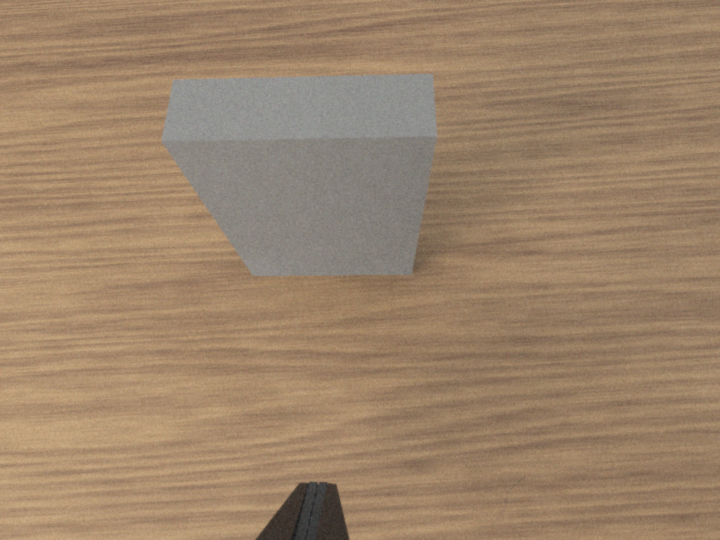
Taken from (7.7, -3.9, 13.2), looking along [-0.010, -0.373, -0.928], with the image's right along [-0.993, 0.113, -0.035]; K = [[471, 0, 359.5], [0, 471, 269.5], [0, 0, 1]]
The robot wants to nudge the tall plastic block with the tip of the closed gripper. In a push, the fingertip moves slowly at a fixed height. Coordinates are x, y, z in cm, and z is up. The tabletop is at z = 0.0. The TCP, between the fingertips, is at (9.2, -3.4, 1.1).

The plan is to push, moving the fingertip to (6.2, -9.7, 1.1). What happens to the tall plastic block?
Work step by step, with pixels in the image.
The push goes from (318, 491) to (406, 234).
In the image, it goes mostly up.
The center of mass is at (320, 200). Projected to the push's height, it's at (329, 239).
The push's line passes right of the center of mass.
Pushing up, right of the center of mass, turns it counterclockwise.
Answer: It slides, and turns counterclockwise by about 20° (seen from above).

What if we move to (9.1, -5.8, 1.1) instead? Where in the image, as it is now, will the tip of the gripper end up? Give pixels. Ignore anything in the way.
(314, 385)
